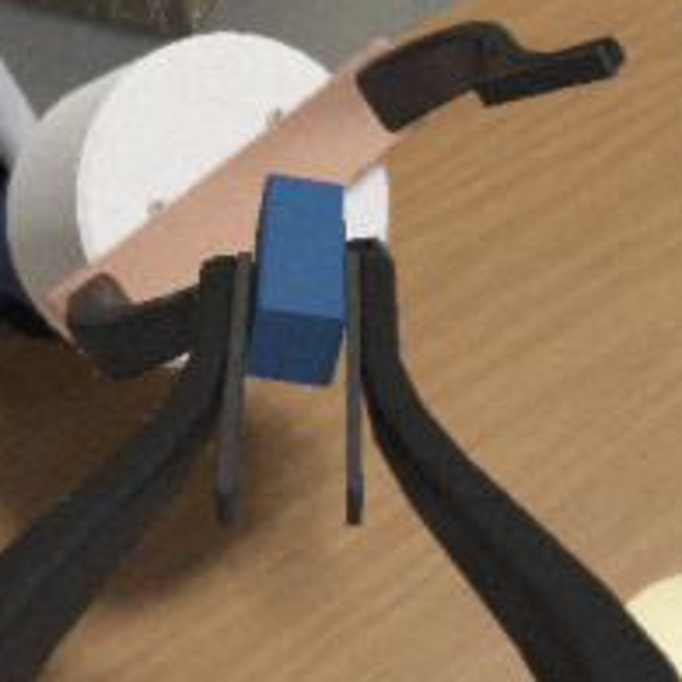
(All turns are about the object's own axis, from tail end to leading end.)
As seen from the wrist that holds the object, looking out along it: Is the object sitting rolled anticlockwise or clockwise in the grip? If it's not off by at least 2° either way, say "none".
Clockwise
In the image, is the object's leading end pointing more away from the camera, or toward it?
Away
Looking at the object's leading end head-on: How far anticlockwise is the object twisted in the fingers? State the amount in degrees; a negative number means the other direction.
10.6
